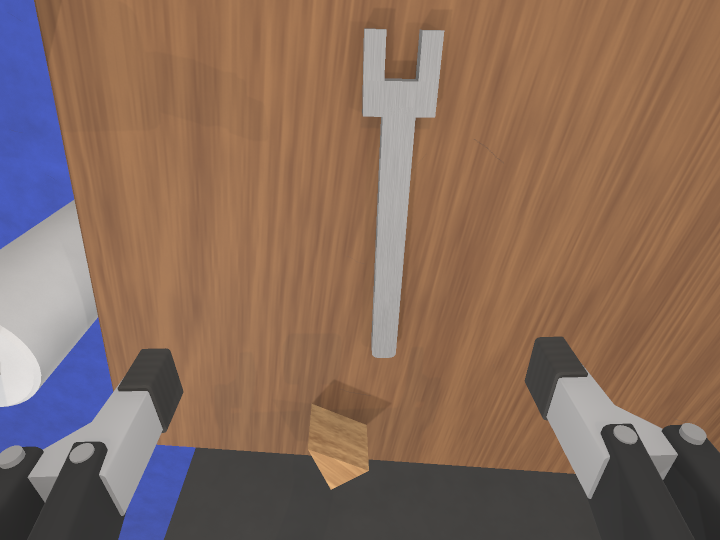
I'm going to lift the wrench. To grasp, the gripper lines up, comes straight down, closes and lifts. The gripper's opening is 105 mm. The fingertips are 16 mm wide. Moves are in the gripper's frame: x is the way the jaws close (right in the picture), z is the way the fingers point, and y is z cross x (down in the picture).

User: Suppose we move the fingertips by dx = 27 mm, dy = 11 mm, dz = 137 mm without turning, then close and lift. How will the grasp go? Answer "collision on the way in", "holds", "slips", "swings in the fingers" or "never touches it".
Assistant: holds

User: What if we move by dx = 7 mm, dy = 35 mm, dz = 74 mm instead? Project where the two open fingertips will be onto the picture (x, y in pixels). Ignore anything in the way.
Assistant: (260, 315) and (474, 309)

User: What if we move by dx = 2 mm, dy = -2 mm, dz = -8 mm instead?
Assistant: (174, 384) and (548, 372)

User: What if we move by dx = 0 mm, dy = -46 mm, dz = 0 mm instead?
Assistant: (133, 232) and (564, 221)
